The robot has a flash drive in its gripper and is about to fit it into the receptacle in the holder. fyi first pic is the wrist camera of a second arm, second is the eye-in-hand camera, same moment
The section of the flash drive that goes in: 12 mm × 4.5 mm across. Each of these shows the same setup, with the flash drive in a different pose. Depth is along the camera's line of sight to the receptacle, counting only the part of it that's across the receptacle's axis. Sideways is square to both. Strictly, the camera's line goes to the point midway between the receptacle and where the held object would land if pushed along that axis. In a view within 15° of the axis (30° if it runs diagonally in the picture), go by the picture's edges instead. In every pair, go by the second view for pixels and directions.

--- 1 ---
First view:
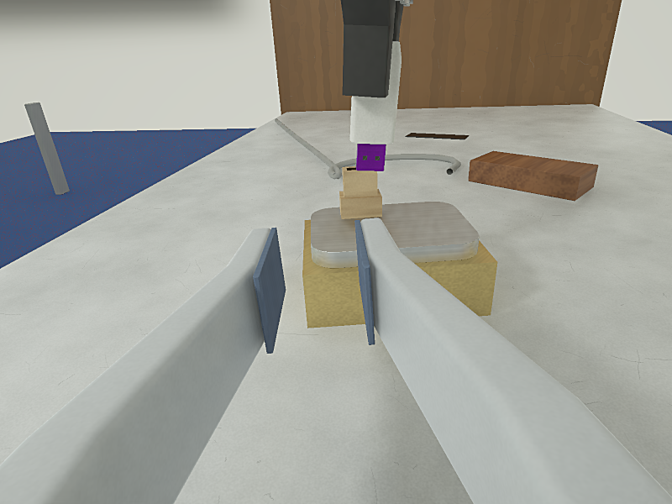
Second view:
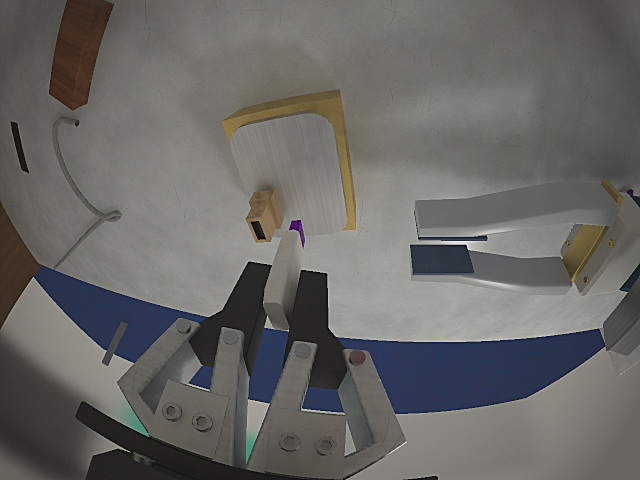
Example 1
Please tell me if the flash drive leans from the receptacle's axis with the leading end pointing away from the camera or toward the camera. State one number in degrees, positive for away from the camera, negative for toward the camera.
+5

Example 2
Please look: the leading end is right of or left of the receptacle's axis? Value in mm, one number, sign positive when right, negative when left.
+19.0

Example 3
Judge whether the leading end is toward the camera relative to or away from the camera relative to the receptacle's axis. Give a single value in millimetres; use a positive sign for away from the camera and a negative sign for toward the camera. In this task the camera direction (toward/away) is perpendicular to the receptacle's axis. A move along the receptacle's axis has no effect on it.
-14.0
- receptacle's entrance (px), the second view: [258, 230]
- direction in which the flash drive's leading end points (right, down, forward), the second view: [0.09, -0.60, 0.79]

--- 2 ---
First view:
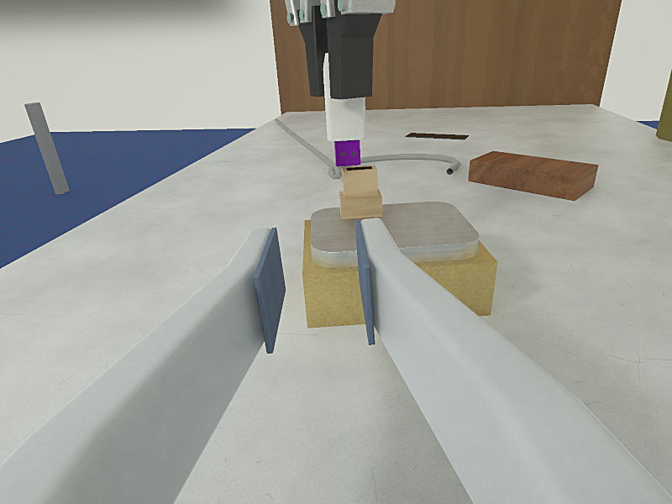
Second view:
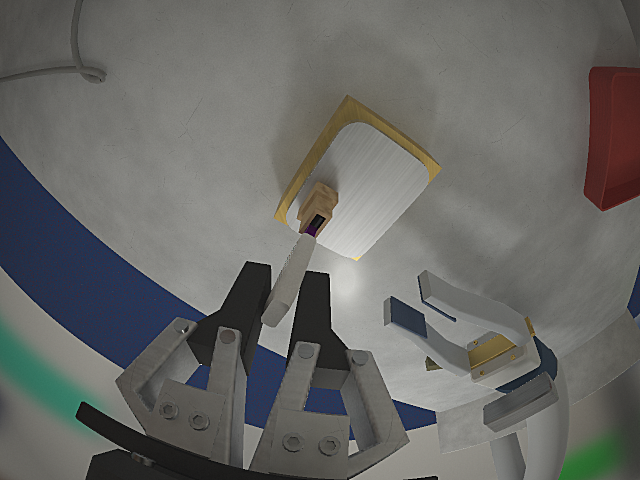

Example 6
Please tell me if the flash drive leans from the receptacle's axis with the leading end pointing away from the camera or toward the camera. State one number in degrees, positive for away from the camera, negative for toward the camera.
+3

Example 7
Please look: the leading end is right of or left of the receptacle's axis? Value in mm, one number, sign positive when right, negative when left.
-2.5

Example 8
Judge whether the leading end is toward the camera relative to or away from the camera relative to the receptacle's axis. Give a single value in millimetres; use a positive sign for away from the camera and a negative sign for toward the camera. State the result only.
+5.0

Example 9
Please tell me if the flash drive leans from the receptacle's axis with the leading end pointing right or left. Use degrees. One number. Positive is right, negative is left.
+8
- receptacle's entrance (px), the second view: [314, 225]
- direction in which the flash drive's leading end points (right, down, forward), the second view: [0.19, -0.54, 0.82]

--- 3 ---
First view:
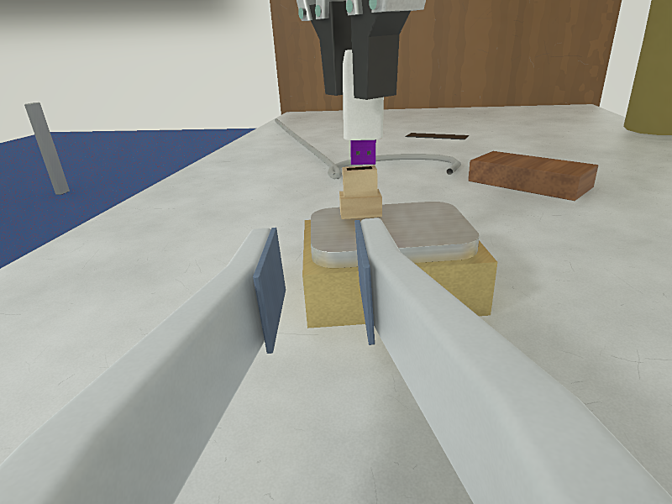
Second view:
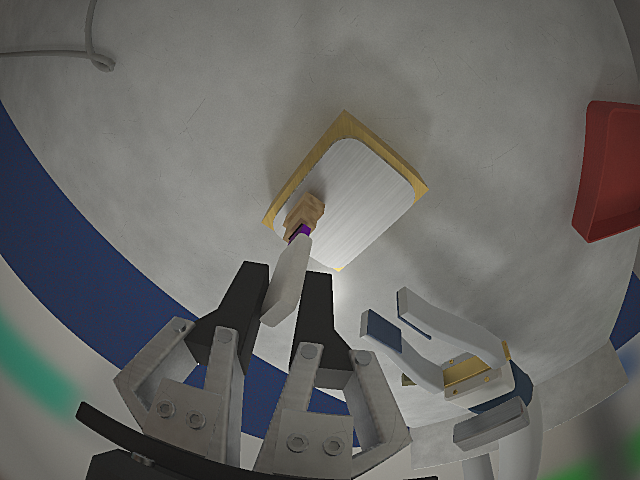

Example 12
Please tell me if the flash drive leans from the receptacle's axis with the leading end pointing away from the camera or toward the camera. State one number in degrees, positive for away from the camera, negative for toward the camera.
+2

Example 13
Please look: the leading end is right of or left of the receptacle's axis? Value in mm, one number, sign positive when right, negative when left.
+0.8

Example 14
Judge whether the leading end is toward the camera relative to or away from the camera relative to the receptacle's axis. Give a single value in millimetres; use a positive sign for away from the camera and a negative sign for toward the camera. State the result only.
-1.7

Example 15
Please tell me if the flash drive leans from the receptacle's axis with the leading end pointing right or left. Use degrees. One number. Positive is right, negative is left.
+1
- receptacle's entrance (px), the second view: [298, 233]
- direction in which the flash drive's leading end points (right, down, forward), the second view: [0.10, -0.55, 0.83]

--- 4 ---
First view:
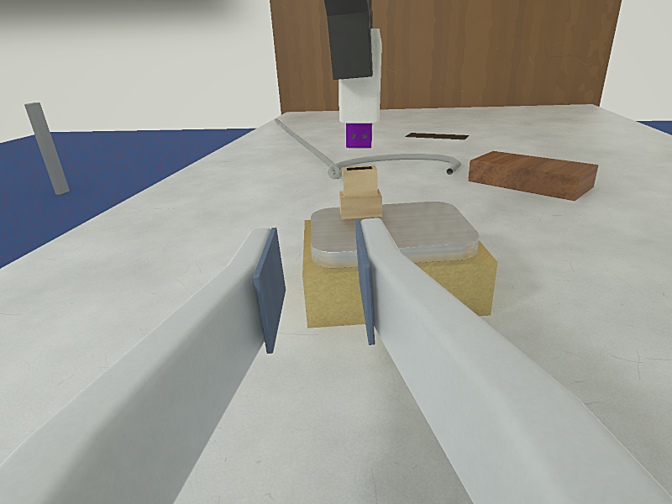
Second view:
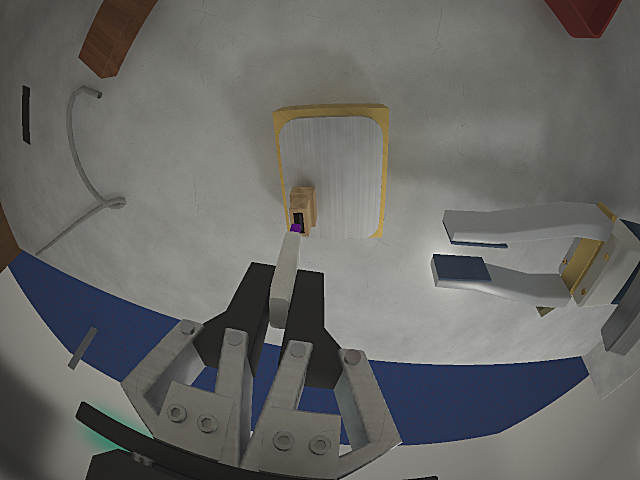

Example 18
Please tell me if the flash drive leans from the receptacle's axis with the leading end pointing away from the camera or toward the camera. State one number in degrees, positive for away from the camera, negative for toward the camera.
+3

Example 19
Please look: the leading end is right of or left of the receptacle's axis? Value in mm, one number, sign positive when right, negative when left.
-0.1

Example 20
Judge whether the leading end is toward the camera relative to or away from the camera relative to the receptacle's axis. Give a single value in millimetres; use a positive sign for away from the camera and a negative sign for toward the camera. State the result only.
0.0

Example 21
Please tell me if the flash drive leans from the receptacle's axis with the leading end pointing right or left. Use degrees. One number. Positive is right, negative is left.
-2
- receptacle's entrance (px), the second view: [299, 223]
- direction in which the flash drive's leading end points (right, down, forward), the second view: [0.04, -0.54, 0.84]

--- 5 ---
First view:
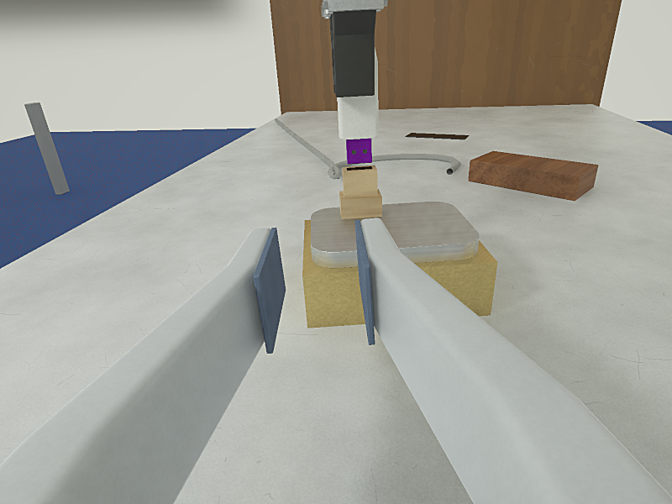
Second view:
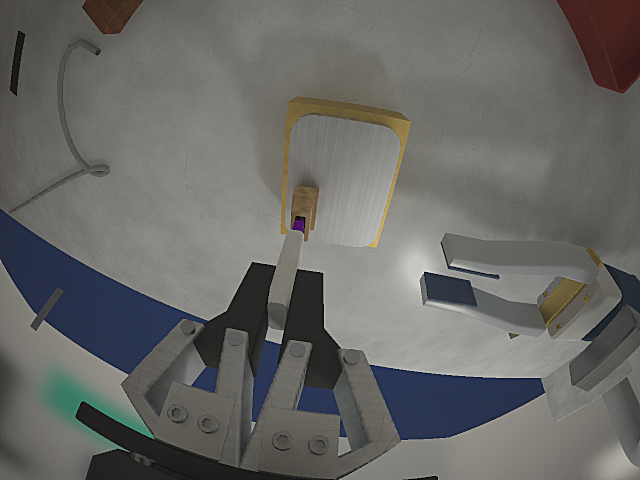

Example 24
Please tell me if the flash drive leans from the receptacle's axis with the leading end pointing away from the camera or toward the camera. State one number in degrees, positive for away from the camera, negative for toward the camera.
0

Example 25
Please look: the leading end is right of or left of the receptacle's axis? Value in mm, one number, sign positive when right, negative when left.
0.0

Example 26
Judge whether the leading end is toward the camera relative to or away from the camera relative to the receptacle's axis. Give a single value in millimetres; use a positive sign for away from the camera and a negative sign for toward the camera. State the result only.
0.0

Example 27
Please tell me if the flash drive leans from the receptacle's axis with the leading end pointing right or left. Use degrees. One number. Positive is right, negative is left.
0
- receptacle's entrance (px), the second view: [299, 227]
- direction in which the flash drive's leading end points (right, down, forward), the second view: [0.09, -0.60, 0.79]
